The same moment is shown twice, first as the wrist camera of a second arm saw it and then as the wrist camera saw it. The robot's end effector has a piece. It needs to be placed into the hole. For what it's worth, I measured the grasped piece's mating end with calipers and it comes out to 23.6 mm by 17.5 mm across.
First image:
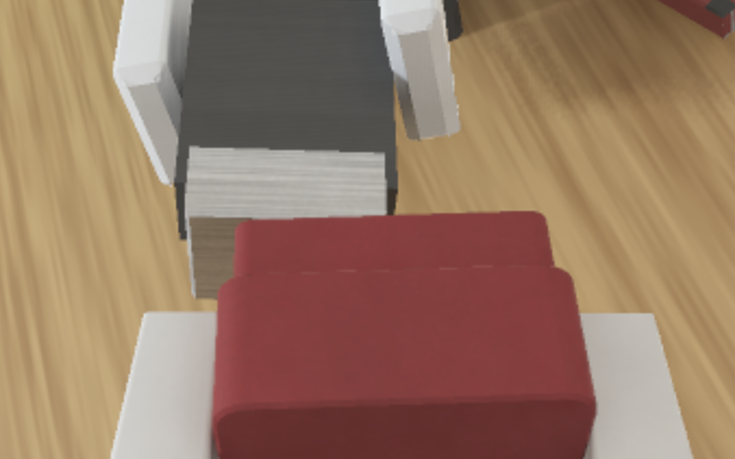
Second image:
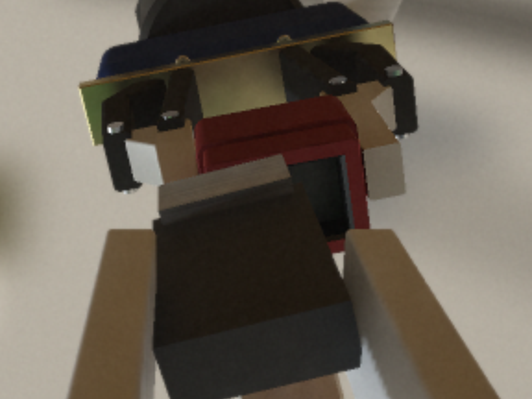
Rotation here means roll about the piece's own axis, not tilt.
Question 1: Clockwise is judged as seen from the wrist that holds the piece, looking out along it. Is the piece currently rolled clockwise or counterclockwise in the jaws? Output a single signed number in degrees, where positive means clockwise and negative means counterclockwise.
-15
